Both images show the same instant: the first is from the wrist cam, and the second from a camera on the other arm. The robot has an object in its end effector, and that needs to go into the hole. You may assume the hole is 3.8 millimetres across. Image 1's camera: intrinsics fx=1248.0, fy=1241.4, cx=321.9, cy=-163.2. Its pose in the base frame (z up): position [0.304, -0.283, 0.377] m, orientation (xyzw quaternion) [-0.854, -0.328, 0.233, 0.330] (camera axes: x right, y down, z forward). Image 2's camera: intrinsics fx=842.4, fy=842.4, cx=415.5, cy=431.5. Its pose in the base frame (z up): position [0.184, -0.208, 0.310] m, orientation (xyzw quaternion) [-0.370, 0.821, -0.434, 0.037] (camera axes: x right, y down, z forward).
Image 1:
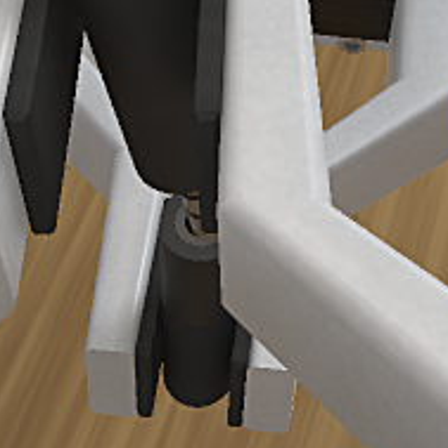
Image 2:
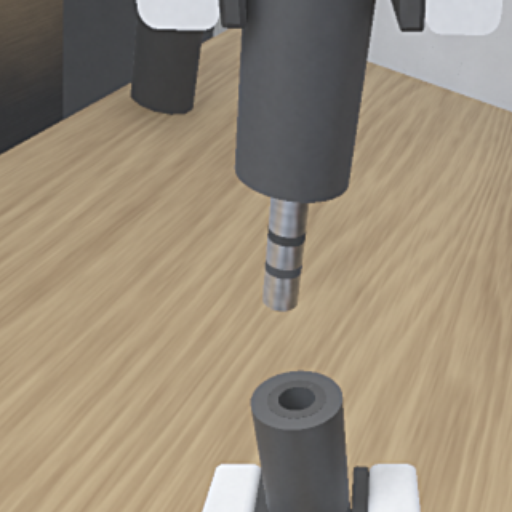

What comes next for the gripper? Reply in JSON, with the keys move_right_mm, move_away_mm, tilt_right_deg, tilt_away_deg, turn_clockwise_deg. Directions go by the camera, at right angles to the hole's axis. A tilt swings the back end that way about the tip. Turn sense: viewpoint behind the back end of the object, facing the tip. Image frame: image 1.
{"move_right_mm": -0.8, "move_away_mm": 5.2, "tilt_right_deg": 10, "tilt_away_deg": -1, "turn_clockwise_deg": 0}
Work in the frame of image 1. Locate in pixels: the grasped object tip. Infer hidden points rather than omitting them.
[209, 226]
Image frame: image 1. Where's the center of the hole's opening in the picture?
[202, 221]
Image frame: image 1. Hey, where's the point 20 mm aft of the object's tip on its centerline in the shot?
[173, 111]
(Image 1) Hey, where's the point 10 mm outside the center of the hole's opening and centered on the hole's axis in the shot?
[203, 171]
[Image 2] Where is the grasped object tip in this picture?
[279, 305]
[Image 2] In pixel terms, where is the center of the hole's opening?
[296, 399]
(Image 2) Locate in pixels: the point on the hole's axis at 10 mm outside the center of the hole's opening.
[287, 317]
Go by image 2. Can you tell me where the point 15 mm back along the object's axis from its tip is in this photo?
[293, 164]
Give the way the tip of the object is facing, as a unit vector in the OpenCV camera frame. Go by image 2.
[-0.19, 0.73, 0.66]
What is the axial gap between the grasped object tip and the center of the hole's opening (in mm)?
8.0
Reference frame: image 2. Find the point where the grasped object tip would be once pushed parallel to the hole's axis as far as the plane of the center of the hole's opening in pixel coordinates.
[287, 368]
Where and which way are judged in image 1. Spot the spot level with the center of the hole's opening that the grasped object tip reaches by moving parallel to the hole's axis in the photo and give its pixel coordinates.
[208, 265]
